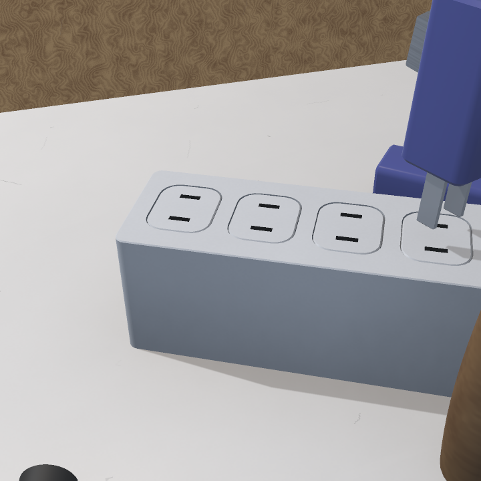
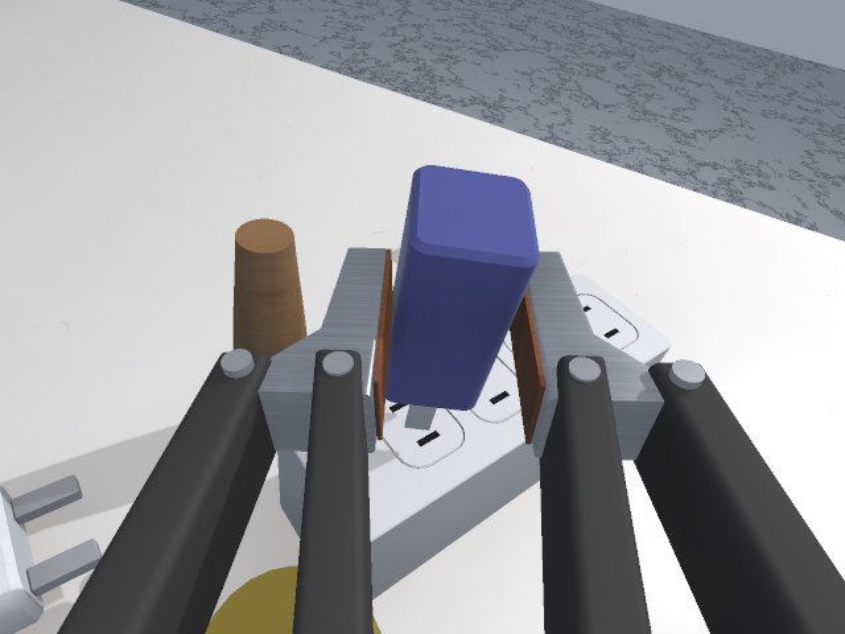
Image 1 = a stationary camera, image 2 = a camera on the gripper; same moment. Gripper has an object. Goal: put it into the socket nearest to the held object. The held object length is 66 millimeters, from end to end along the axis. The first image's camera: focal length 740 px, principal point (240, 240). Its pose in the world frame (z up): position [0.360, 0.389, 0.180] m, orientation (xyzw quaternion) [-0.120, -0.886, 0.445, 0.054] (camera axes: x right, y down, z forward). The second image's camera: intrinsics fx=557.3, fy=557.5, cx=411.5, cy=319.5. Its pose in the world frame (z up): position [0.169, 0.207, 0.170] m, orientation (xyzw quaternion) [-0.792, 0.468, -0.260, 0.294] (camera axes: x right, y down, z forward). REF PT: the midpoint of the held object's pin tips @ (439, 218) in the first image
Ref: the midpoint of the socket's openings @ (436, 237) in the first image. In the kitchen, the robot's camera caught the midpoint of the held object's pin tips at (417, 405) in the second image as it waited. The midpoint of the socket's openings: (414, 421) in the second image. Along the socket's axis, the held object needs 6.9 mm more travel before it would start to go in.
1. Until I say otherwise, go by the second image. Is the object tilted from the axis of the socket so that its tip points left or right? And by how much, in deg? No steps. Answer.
1° left
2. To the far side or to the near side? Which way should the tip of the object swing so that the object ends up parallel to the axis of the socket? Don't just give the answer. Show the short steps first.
Tip at (417, 405)
50 mm back along its center line: (456, 272)
If it were straight, that would be at (453, 255)
The difference has a component of 14.9 px to the near side
At about 3.08 px/mm, that's 14.9 / 3.08 = 4.8 mm
Its top leans asin(4.8 / 50) = 6° that way, so its tip points to the far side
Final answer: Near side
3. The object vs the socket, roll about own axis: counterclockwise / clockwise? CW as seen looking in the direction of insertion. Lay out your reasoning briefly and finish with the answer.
Across its tip, its midline runs from (406, 404) to (429, 407)
Matched to the socket, that would run from (408, 411) to (427, 400)
So it's rolled about 39° clockwise
Final answer: Clockwise
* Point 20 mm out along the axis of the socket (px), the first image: (446, 181)
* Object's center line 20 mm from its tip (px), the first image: (454, 158)
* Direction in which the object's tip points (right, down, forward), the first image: [-0.06, 0.84, 0.54]
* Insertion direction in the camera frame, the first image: [0.01, 0.80, 0.60]
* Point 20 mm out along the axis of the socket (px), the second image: (425, 374)
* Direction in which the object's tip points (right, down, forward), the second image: [-0.14, 0.63, 0.76]
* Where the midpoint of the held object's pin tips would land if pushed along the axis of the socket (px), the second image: (414, 421)
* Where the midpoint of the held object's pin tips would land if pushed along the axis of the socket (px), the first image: (436, 237)
